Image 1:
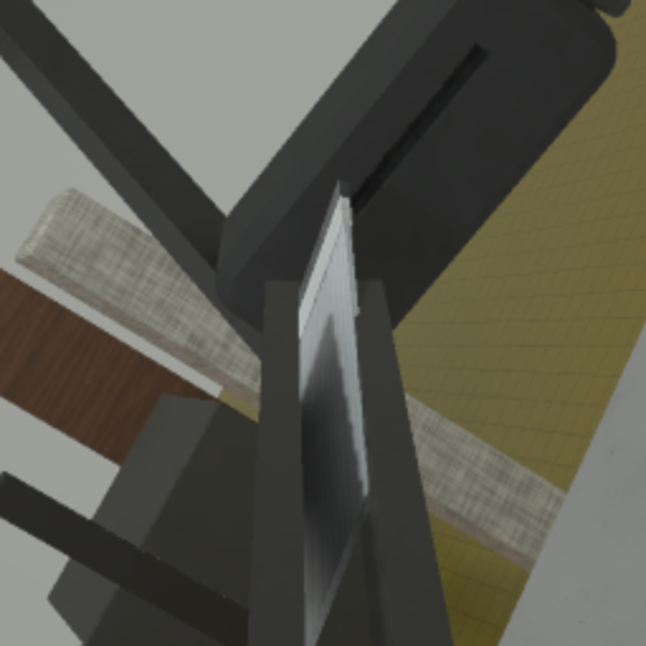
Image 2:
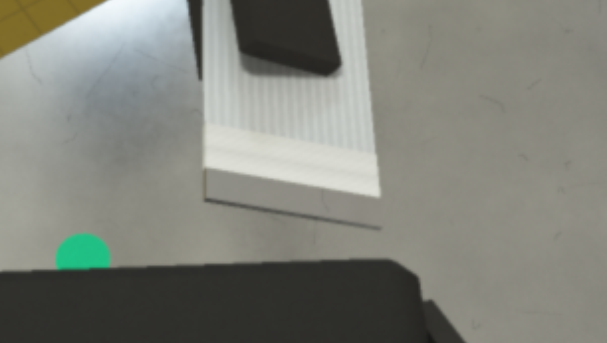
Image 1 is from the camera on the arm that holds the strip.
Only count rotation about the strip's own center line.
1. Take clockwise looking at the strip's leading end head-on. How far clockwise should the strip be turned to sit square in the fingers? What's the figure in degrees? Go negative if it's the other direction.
18
